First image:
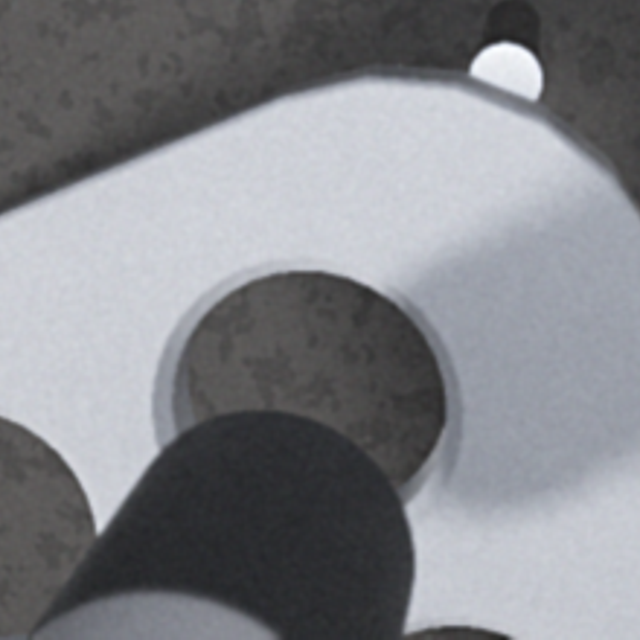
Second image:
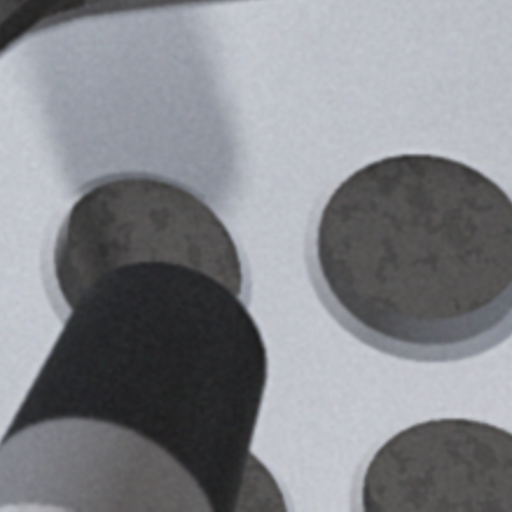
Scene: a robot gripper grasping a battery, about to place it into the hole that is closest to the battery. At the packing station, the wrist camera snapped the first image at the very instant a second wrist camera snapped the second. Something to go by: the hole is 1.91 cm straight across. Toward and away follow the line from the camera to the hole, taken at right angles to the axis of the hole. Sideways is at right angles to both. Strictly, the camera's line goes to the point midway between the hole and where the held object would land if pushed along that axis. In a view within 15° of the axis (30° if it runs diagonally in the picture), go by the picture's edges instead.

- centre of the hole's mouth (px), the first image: (305, 412)
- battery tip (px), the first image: (268, 553)
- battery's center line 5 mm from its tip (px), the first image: (252, 590)
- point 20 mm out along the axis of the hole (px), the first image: (255, 537)
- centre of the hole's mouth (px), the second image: (143, 273)
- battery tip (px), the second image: (166, 352)
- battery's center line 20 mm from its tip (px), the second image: (112, 489)
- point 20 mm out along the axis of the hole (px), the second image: (92, 377)
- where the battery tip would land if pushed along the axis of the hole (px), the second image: (189, 295)
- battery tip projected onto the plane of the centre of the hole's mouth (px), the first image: (295, 481)

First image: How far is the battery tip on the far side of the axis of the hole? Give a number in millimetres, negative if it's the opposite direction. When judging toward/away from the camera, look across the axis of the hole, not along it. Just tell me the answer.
4.8

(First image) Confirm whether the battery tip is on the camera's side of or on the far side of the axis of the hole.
far side

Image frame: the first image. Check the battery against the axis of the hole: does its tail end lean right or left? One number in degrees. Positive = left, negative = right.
2

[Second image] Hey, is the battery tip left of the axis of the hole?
no

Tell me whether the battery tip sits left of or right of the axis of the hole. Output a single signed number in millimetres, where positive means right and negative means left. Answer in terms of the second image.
4.9
